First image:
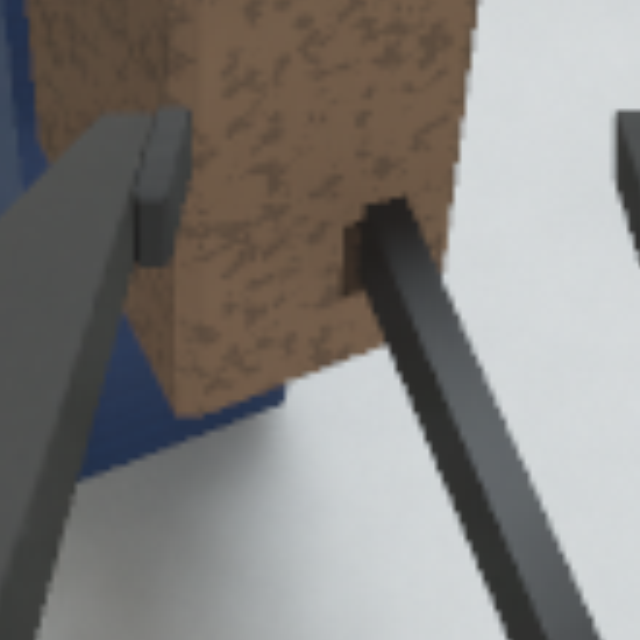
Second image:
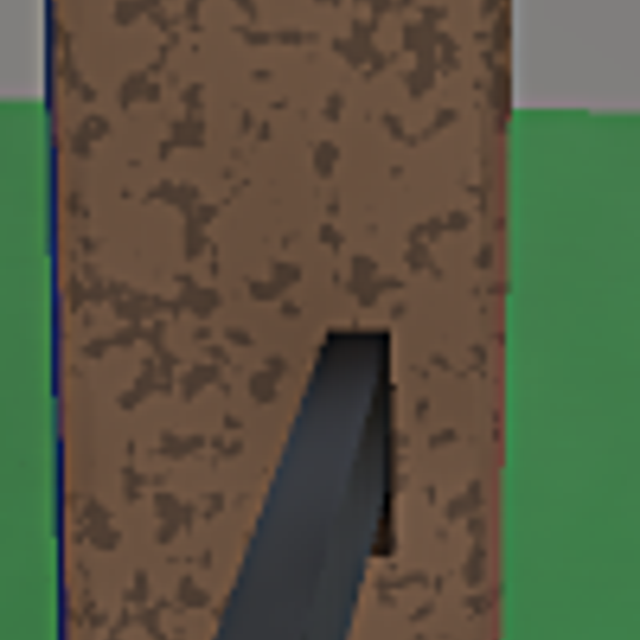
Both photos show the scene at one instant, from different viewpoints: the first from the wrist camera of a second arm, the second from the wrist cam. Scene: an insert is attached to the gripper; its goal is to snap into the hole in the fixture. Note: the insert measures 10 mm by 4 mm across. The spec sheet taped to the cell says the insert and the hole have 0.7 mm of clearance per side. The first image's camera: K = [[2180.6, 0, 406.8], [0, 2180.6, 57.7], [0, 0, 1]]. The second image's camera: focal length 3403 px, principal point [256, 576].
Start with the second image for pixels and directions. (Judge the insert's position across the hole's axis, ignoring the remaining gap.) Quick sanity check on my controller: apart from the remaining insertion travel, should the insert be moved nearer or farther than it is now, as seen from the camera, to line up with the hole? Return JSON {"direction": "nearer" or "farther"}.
{"direction": "farther"}
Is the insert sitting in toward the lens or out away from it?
in
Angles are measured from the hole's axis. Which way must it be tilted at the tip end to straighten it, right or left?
left
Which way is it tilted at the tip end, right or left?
right
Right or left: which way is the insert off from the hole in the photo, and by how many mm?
Right, 1.0 mm
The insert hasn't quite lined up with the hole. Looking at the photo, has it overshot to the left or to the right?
It has overshot to the right.
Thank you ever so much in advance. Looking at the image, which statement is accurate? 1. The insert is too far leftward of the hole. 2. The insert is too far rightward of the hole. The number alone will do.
2
